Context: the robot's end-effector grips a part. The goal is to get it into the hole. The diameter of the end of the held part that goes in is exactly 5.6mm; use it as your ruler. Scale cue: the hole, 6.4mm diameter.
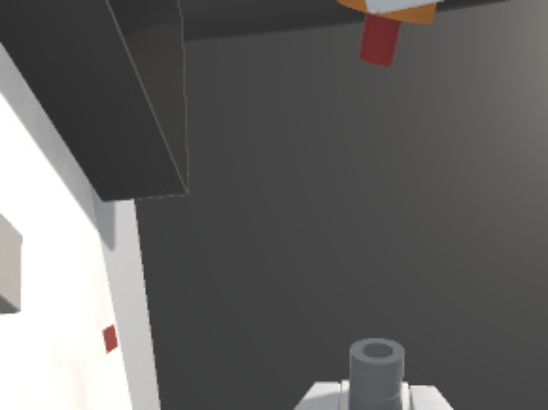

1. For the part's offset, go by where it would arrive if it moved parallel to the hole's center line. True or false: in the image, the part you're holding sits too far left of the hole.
True
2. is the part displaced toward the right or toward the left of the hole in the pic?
toward the left
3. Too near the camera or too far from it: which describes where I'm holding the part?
Too far from it.
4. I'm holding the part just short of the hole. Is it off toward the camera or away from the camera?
It's off away from the camera.
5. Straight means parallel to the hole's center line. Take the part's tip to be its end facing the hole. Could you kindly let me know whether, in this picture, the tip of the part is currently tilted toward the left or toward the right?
The tip is tilted toward the left.
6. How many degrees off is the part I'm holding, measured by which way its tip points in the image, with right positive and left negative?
-10.0°
